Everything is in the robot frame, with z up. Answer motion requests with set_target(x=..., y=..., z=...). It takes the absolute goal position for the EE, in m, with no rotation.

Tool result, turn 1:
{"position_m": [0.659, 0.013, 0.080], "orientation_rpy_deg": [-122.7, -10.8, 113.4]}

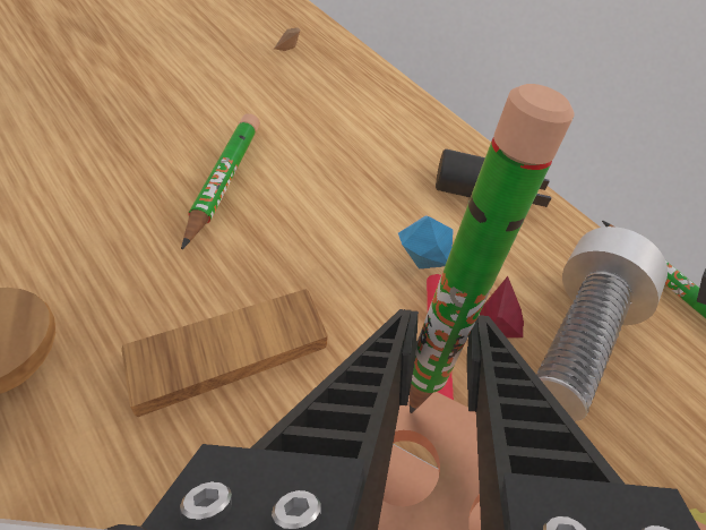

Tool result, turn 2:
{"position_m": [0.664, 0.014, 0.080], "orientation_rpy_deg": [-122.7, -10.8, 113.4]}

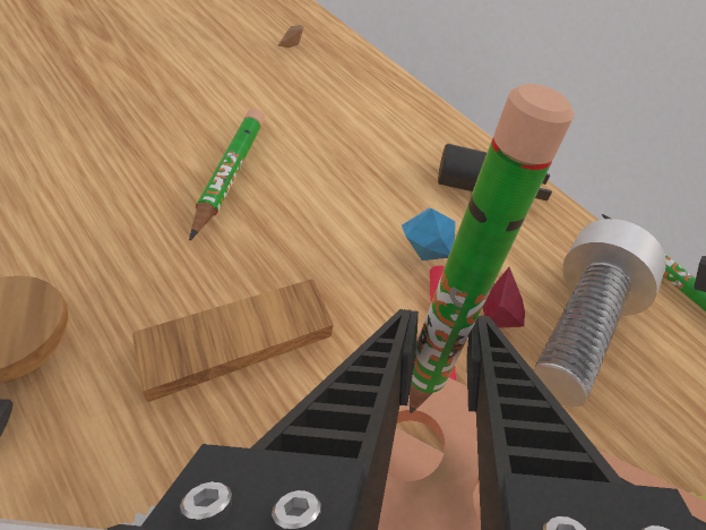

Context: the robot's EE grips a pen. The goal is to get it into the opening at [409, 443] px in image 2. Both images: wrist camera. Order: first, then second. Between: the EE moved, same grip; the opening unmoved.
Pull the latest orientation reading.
[-122.7, -10.8, 113.4]
